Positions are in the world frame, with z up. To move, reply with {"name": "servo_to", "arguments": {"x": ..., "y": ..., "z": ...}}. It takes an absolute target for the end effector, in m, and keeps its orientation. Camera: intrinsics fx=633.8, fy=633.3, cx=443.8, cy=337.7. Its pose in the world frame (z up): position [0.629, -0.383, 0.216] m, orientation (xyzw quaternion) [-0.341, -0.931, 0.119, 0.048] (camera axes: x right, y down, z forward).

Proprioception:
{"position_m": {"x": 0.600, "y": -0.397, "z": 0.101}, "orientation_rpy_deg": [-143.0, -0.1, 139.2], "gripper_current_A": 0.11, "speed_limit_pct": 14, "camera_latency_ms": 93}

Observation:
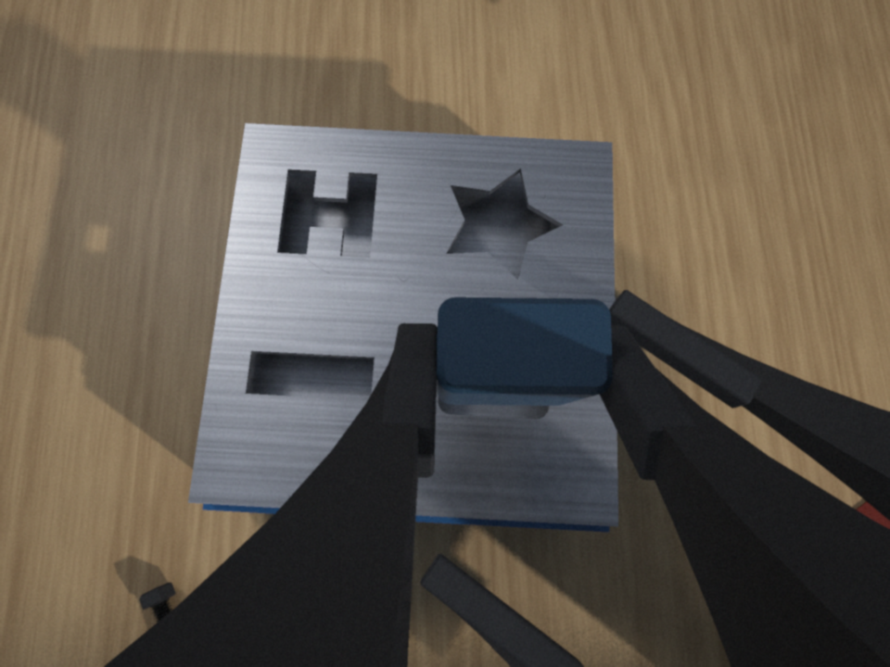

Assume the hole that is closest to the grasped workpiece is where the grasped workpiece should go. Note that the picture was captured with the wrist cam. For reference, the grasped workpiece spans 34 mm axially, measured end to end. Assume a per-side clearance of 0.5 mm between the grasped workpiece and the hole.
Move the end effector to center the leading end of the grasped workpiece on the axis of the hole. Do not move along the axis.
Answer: {"name": "servo_to", "arguments": {"x": 0.598, "y": -0.398, "z": 0.101}}

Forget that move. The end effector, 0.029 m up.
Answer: {"name": "servo_to", "arguments": {"x": 0.600, "y": -0.397, "z": 0.130}}
